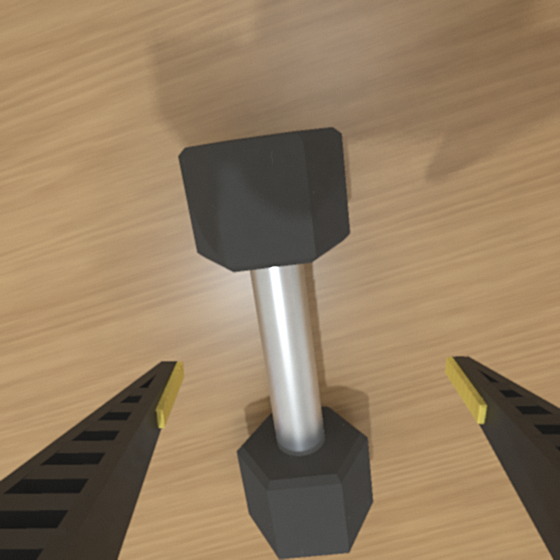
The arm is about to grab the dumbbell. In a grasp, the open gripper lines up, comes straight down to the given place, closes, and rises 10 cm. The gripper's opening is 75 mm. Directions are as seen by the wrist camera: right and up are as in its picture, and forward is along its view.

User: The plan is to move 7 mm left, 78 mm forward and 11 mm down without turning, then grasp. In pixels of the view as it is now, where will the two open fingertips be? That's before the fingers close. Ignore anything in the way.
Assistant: (205, 359) and (369, 357)

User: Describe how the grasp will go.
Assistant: It slips out of the fingers as they lift.

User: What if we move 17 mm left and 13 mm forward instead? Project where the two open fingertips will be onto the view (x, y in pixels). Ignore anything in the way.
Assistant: (140, 360) and (378, 357)

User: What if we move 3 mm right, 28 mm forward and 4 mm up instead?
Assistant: (209, 341) and (424, 337)

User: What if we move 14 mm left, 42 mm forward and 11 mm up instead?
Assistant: (171, 317) and (368, 314)
